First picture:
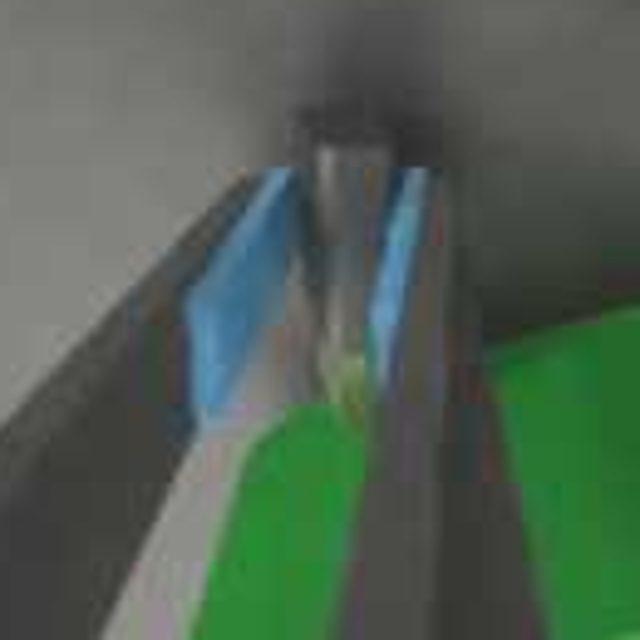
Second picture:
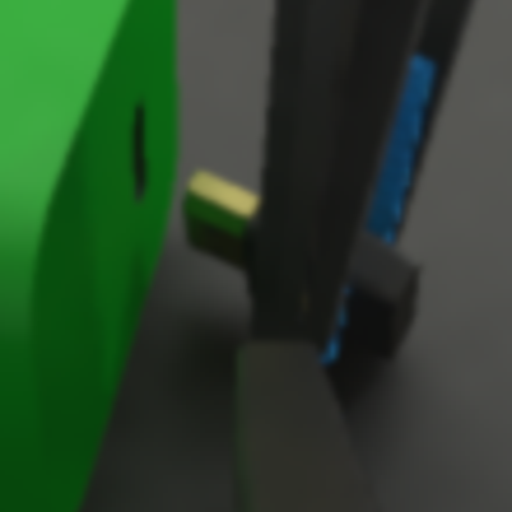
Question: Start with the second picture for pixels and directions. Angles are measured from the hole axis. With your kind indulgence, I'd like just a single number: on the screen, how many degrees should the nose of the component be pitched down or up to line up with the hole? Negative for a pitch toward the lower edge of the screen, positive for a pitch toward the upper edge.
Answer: -16°

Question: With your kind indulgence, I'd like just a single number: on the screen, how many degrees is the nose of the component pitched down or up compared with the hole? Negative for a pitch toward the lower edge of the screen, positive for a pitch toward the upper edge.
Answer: +16°

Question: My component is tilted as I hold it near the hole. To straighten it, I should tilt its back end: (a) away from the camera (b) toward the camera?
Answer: a

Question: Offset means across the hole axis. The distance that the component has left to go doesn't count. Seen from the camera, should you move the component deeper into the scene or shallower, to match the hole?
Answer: Shallower

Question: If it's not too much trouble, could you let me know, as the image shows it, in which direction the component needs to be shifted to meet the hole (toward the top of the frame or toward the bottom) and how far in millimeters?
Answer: Toward the top of the frame, 6 mm

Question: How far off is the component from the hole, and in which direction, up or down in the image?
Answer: 6 mm down

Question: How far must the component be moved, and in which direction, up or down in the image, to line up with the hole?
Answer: 6 mm up
